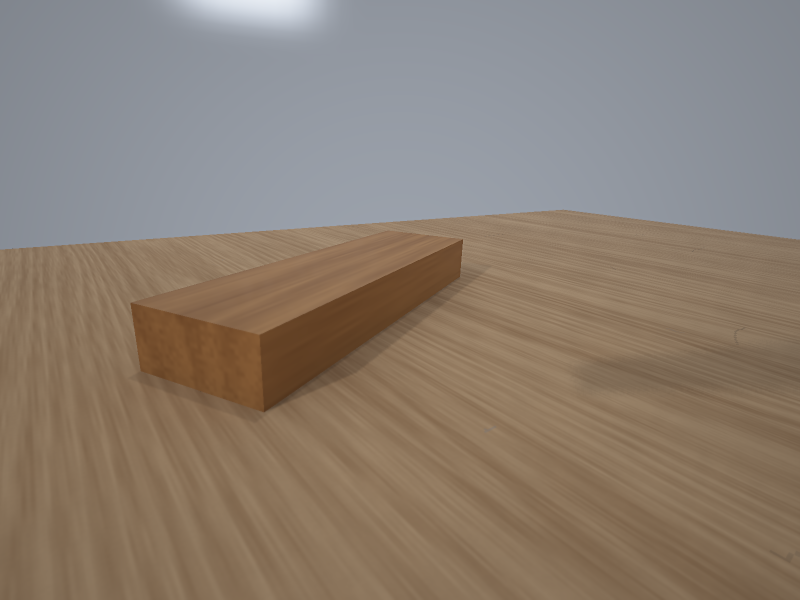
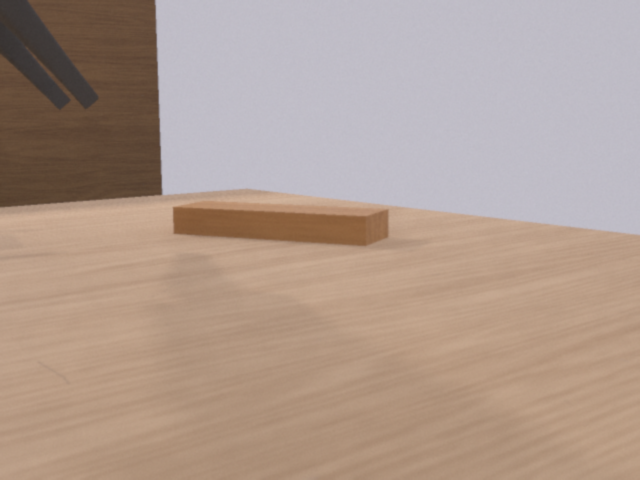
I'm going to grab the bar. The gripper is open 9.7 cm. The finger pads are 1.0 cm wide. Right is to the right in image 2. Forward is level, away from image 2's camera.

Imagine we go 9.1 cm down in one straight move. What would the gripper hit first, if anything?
The table
